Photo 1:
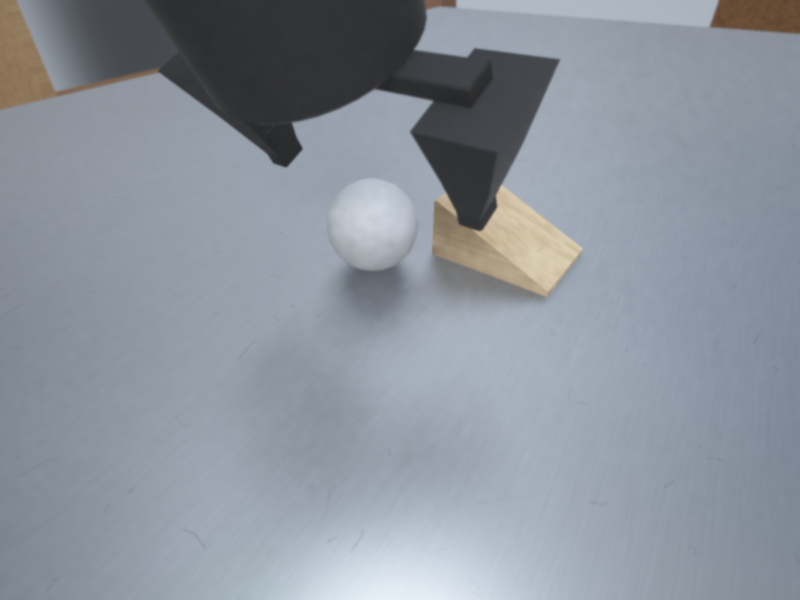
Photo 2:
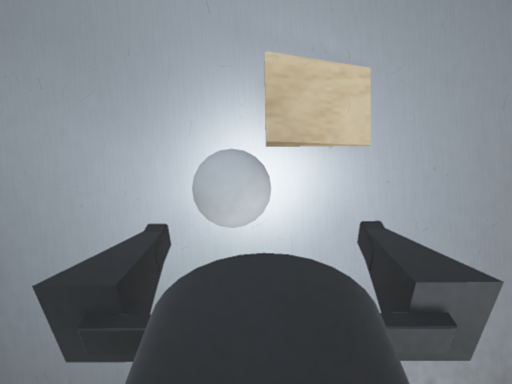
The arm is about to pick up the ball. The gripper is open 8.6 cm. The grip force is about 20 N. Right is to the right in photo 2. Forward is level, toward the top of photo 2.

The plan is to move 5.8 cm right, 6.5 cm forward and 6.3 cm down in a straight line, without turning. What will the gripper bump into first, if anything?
The ball
